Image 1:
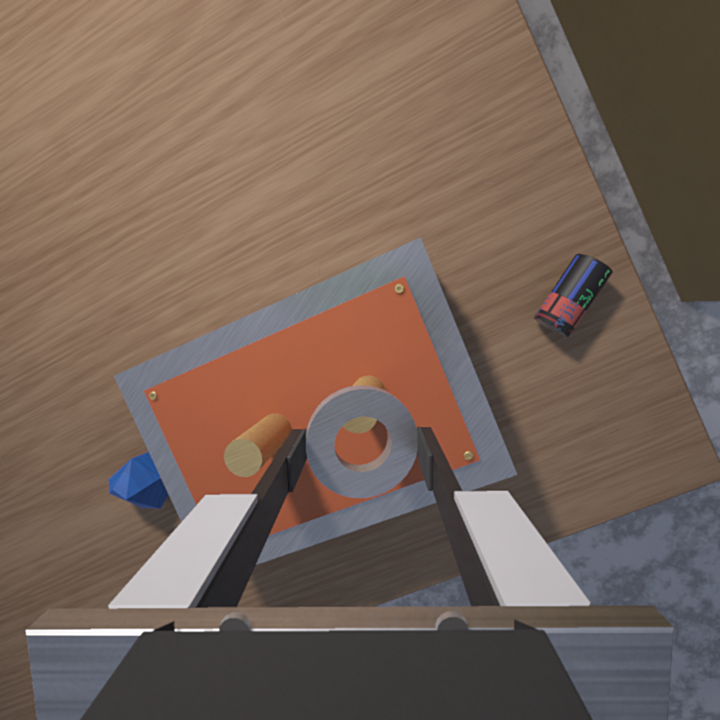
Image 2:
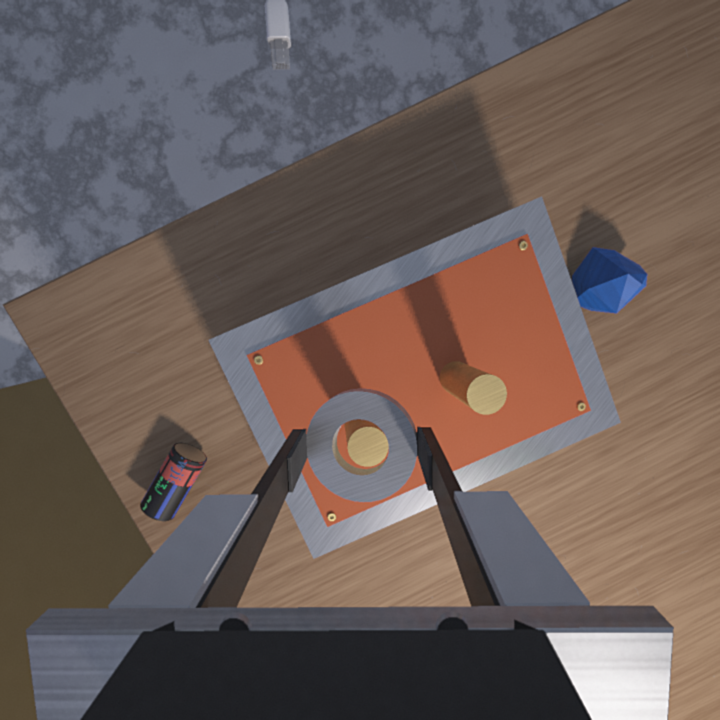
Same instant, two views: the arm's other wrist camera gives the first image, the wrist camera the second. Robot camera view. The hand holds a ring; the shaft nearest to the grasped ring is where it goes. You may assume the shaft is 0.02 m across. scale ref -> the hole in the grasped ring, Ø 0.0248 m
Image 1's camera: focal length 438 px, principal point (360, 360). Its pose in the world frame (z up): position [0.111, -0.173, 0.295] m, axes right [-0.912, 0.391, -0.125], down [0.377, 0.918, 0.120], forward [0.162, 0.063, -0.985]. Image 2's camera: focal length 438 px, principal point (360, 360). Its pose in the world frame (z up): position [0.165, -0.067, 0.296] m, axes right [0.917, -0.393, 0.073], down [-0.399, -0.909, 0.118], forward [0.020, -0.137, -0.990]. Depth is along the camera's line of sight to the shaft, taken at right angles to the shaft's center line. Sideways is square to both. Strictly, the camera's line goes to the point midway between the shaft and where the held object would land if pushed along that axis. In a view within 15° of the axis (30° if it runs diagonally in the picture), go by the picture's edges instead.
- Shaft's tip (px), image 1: (357, 413)
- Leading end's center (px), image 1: (360, 438)
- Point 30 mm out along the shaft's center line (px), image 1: (347, 430)
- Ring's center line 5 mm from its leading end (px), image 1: (362, 442)
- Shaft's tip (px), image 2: (368, 446)
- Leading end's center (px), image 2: (363, 442)
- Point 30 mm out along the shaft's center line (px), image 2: (374, 469)
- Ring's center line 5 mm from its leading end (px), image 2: (361, 445)
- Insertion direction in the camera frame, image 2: [-0.07, -0.12, 0.99]
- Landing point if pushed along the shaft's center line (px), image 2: (360, 432)
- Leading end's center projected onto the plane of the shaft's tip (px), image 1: (364, 428)
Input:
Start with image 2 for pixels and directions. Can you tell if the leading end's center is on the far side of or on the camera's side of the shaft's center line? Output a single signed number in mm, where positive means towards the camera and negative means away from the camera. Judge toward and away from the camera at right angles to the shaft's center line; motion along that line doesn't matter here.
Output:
8.2
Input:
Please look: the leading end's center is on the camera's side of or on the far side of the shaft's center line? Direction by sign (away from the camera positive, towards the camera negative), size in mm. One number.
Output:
-8.2
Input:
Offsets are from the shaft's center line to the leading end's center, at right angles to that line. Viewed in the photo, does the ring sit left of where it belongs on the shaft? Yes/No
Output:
Yes
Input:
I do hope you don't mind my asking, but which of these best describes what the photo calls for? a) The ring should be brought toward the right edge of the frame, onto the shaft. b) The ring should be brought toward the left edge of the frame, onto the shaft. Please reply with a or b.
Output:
a
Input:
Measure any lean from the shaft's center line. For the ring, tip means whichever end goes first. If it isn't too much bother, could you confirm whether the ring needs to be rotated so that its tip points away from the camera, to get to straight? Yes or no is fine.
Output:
No
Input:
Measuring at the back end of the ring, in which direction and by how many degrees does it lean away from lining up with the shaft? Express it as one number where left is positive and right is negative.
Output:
+14°
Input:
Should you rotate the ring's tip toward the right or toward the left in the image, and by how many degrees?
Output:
Toward the left, 14°
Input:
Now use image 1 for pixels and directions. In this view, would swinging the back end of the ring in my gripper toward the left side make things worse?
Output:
No
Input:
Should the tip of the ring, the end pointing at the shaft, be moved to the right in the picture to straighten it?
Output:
Yes
